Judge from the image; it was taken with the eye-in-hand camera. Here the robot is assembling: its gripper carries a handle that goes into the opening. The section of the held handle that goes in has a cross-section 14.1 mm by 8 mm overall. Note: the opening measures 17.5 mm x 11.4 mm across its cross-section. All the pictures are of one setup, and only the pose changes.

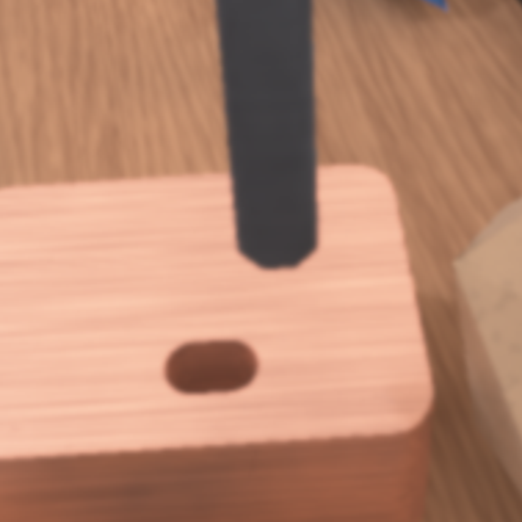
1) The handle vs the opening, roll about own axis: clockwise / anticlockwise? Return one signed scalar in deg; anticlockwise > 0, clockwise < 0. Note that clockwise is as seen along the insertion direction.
-2
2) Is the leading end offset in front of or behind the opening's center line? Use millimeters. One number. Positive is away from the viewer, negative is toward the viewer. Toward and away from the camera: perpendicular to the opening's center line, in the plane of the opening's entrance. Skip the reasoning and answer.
2.0
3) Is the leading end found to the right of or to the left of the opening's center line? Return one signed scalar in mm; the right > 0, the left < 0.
13.4

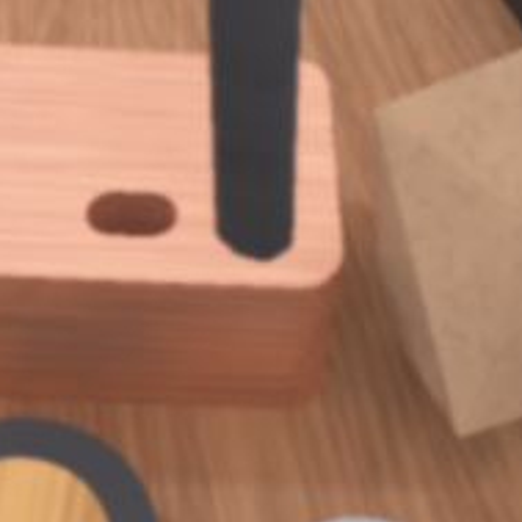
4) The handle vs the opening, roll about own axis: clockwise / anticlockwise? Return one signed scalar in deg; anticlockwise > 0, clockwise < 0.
-21
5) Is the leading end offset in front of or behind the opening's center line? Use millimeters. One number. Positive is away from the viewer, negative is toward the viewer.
-15.3
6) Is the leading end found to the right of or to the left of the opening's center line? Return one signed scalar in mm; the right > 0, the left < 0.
22.2

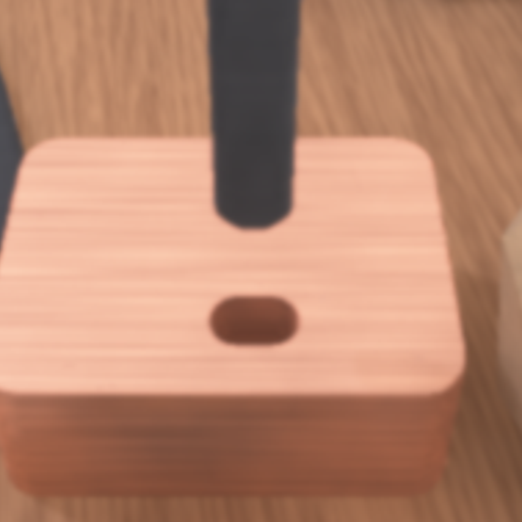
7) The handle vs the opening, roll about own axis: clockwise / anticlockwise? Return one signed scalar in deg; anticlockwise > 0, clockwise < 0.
0
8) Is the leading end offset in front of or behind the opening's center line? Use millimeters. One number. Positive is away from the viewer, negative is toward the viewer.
2.1
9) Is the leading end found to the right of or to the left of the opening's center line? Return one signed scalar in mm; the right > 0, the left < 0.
-0.2

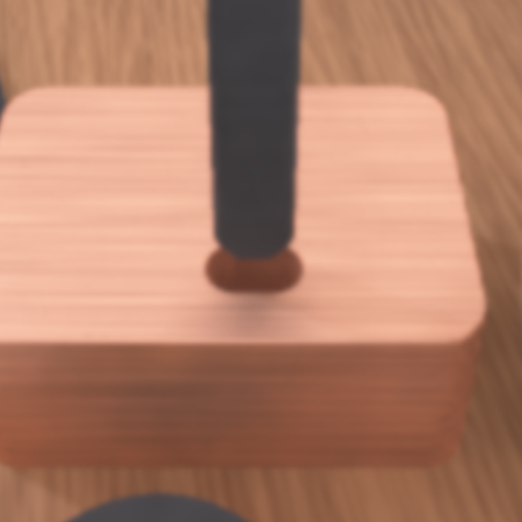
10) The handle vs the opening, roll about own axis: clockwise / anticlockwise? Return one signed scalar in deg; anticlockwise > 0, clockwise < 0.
0
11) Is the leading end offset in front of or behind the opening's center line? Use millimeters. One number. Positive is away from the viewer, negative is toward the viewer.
0.0
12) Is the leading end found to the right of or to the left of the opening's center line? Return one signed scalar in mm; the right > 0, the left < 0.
0.0

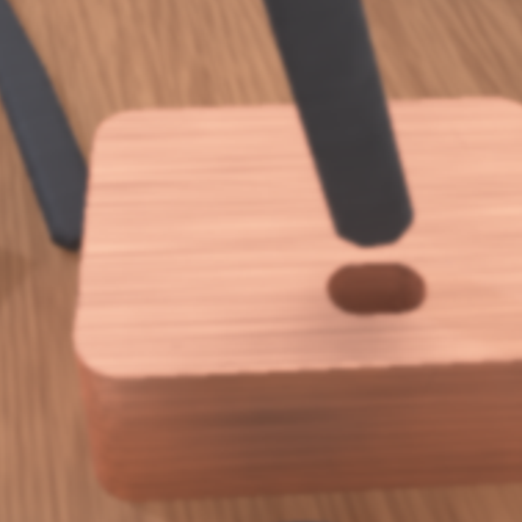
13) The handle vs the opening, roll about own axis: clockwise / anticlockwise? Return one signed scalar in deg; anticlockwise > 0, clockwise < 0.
-3
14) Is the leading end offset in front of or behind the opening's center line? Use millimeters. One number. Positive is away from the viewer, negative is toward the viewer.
4.3
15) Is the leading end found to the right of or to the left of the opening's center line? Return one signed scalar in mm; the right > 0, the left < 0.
-0.6

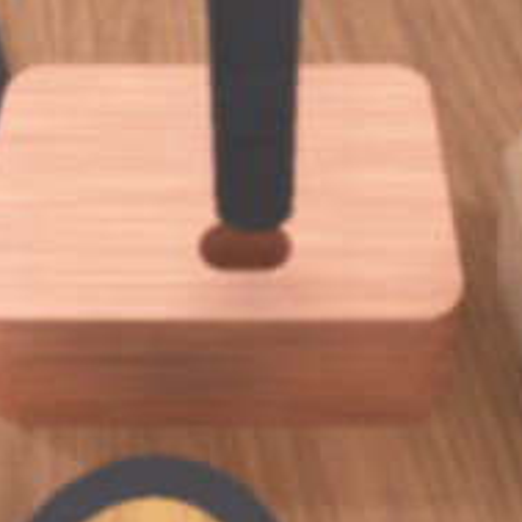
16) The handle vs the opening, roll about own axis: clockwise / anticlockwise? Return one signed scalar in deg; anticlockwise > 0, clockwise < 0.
0
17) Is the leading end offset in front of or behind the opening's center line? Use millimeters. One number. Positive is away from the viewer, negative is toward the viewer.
-2.7
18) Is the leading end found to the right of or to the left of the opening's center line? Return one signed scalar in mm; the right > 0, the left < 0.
1.6

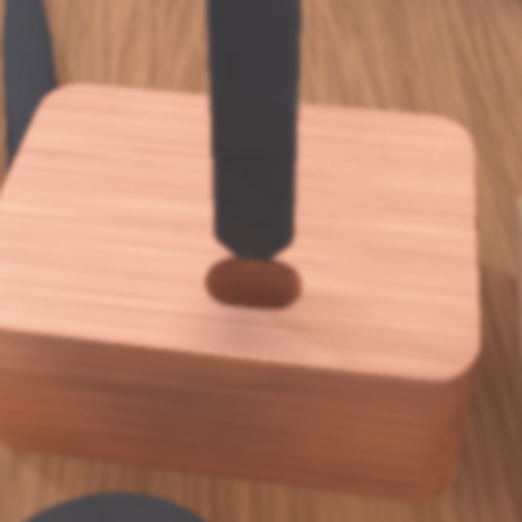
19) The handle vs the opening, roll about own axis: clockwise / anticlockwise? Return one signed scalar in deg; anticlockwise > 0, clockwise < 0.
0
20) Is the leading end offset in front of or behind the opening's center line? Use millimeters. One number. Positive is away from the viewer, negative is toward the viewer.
0.5
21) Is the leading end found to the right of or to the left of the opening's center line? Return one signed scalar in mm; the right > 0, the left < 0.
0.1
